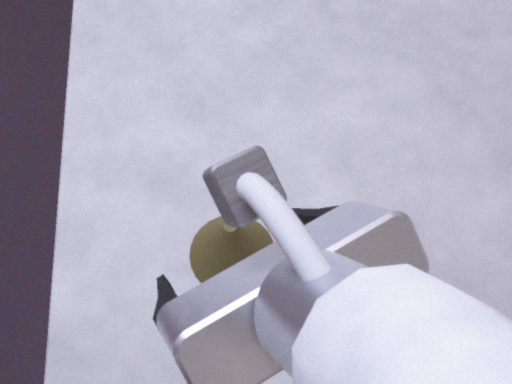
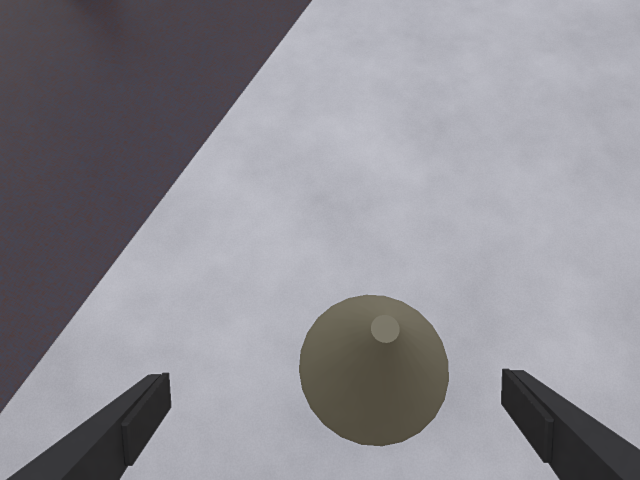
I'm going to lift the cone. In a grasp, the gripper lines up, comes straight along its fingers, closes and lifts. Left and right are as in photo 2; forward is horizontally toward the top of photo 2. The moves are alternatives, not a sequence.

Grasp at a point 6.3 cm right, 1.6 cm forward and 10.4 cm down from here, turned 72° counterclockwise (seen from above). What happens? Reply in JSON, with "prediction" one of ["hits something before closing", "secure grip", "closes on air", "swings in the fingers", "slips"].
{"prediction": "closes on air"}

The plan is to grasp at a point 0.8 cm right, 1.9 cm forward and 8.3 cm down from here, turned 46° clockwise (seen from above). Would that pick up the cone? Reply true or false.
false
